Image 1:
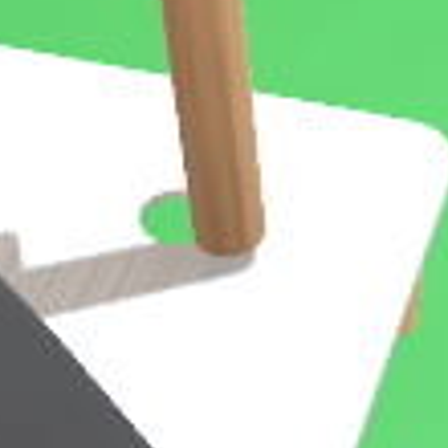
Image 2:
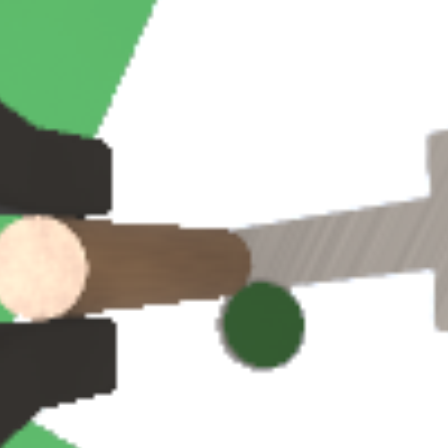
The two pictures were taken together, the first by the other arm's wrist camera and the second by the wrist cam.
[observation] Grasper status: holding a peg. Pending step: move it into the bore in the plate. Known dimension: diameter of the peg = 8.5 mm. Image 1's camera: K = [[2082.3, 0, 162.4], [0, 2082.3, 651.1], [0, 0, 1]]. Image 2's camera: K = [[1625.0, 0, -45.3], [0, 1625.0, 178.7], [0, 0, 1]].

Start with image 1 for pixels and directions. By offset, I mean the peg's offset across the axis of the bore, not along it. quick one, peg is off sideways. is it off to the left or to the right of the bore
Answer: to the right

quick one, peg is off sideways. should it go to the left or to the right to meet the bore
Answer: to the left

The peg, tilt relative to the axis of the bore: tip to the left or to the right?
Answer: right

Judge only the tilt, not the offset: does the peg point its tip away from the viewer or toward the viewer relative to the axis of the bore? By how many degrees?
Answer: 1 deg away

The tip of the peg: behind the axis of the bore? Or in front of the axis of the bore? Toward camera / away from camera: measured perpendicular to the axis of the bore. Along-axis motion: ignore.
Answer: in front
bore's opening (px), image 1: (182,213)
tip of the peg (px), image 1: (229,231)
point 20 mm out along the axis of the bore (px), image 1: (180,74)
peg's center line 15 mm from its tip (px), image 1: (217,129)
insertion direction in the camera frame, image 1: [0.02, 0.61, 0.79]
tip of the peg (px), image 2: (216,263)
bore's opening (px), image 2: (260,325)
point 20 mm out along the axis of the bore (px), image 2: (204,333)
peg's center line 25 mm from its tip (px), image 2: (162,264)
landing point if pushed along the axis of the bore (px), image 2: (224,263)
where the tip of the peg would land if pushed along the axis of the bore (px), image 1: (229,250)

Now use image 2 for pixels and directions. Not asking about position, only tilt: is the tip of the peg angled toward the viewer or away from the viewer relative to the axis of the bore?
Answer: away

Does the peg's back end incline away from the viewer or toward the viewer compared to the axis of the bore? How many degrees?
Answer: 6 deg toward
